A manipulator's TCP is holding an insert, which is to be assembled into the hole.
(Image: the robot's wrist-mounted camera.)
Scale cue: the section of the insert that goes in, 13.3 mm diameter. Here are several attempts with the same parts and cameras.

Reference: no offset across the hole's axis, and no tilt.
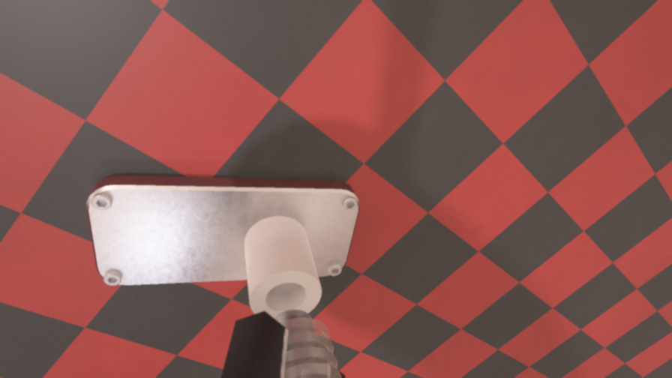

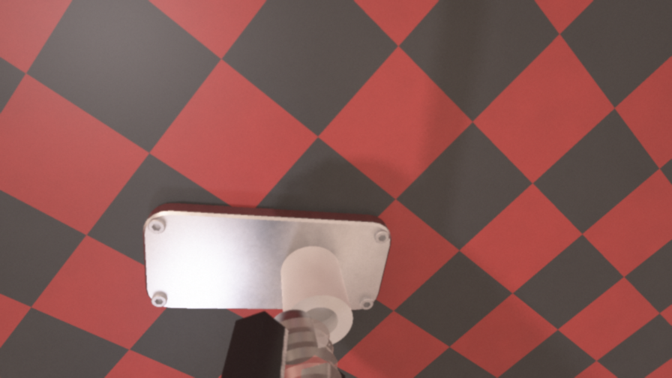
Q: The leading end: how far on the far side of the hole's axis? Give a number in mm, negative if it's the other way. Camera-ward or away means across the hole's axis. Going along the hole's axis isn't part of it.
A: -11
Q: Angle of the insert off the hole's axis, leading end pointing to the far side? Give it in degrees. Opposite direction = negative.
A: -7.6
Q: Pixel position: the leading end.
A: (290, 323)
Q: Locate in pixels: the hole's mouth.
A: (318, 322)
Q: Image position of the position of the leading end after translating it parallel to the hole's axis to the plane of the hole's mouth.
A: (289, 302)

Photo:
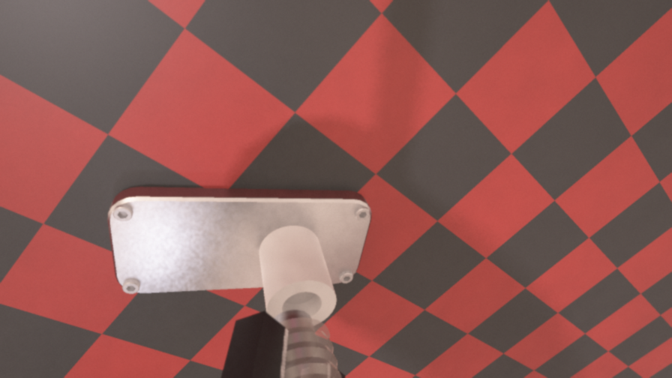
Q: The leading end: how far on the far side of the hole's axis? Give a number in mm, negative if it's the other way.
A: -6
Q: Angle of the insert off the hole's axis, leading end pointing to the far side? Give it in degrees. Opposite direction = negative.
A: 0.0
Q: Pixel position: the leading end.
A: (290, 323)
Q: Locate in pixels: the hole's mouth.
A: (302, 306)
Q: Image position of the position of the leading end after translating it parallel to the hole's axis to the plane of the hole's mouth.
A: (286, 298)

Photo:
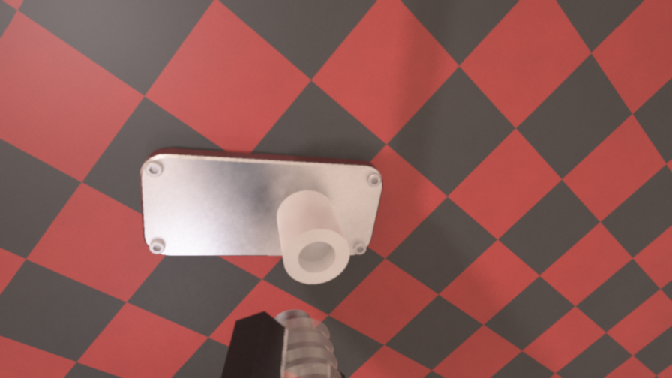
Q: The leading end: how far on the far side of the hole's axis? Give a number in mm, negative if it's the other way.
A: 5
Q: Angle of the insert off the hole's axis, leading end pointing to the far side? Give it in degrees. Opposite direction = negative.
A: -6.3
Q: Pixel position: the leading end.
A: (290, 323)
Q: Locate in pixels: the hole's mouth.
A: (317, 257)
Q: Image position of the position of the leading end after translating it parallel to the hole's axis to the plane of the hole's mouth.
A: (283, 275)

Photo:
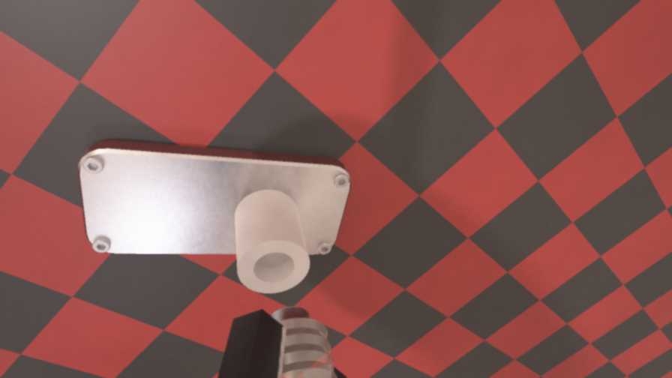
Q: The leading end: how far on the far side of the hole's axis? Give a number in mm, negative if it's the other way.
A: 5
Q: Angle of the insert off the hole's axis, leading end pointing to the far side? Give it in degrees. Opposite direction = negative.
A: -6.0
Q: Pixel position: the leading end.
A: (288, 318)
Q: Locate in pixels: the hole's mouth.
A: (274, 267)
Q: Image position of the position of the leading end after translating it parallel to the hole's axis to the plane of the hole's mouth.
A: (282, 277)
